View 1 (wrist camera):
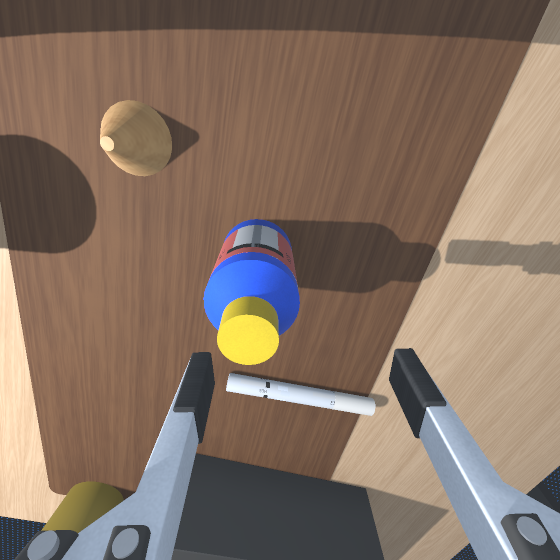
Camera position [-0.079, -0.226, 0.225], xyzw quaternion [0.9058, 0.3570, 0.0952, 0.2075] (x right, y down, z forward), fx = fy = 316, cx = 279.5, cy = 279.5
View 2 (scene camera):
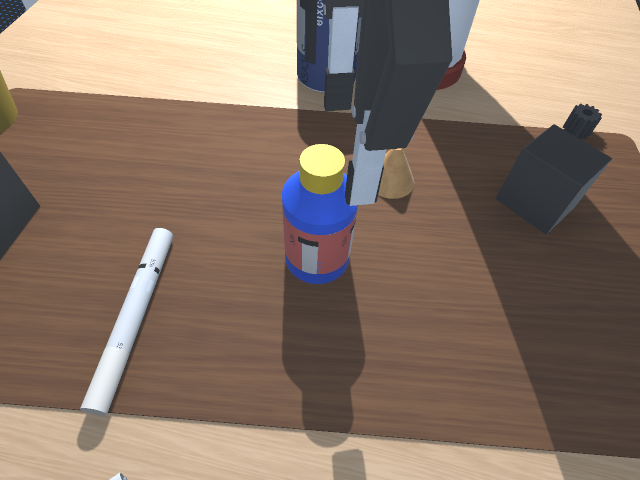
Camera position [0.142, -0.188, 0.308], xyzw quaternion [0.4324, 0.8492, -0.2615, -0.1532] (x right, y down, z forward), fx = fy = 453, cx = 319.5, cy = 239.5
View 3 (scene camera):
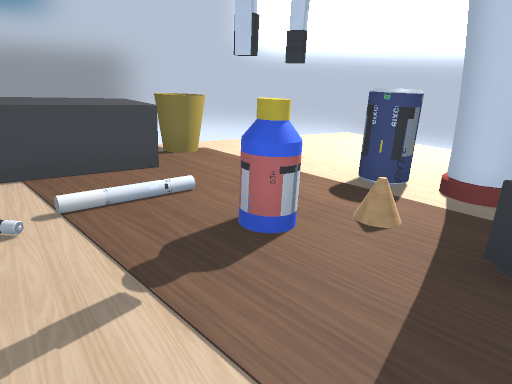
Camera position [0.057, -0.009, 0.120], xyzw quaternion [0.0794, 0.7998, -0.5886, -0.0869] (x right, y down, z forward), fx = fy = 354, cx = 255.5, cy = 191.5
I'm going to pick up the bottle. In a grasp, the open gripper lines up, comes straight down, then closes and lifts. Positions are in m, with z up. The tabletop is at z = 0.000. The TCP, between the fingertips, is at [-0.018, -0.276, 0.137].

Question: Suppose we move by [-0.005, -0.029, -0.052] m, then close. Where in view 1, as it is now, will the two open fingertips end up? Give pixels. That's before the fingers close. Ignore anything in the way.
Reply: [188, 326] and [309, 324]

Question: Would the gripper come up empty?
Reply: No
